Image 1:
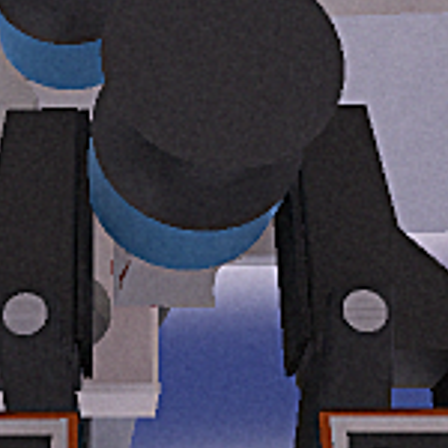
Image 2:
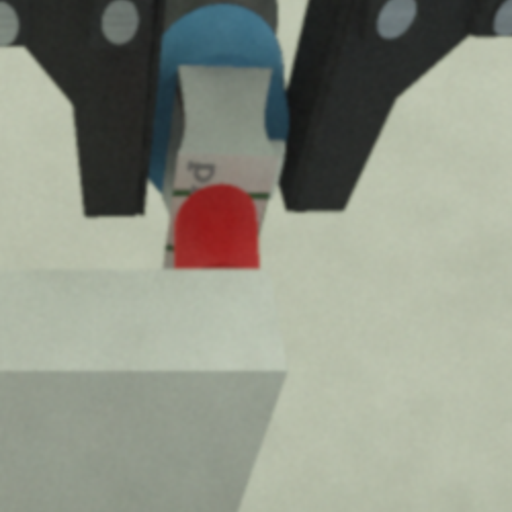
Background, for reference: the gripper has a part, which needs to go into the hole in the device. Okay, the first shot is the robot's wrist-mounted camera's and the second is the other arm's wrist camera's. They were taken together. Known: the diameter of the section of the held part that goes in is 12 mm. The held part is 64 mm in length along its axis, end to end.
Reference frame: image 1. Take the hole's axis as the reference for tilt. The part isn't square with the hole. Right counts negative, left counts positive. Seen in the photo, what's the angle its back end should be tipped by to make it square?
4°
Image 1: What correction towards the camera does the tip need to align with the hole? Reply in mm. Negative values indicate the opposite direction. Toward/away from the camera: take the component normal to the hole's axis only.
2.1
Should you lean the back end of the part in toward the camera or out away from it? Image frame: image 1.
away
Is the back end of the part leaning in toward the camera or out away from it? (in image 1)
toward
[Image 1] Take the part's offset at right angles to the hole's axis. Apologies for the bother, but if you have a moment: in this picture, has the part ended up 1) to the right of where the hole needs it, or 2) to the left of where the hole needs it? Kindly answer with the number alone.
1
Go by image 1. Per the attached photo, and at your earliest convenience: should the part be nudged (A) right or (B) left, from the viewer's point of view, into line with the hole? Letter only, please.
B
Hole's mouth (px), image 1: (69, 311)
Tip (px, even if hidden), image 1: (151, 271)
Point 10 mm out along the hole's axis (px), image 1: (67, 290)
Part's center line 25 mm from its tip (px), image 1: (172, 209)
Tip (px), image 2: (217, 297)
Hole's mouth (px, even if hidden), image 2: (131, 355)
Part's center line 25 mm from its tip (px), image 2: (213, 179)
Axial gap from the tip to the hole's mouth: 13.4 mm
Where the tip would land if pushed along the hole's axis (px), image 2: (226, 367)
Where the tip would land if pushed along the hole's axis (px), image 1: (147, 300)
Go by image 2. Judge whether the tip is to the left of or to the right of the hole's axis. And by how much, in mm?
11.9 mm right
